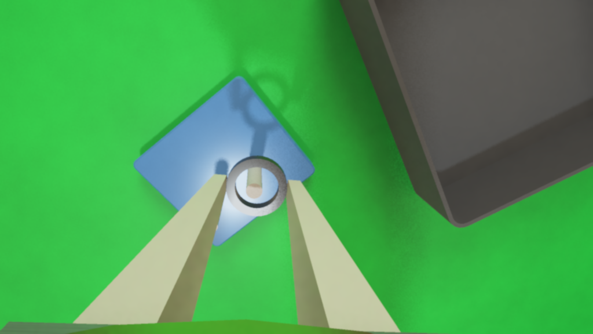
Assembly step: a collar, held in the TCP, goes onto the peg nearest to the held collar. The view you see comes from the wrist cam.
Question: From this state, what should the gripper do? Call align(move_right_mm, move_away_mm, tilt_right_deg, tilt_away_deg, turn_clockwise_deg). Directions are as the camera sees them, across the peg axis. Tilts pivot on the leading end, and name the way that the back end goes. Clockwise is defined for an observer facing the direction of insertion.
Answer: align(-1.3, 8.8, 2, 1, 0)

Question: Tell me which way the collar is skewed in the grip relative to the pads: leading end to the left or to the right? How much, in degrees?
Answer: 0 degrees

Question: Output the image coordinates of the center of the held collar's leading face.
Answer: (257,183)

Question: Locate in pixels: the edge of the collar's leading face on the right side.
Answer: (286,184)

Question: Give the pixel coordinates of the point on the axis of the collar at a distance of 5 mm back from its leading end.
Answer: (256,187)

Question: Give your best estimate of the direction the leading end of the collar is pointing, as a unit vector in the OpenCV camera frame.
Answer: [-0.09, -0.29, 0.95]

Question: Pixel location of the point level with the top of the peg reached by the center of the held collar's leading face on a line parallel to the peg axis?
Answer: (257,173)

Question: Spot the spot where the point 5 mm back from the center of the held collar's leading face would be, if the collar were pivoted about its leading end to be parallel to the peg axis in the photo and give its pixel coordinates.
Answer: (257,187)

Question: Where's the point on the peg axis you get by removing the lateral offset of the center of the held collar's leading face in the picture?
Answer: (253,202)
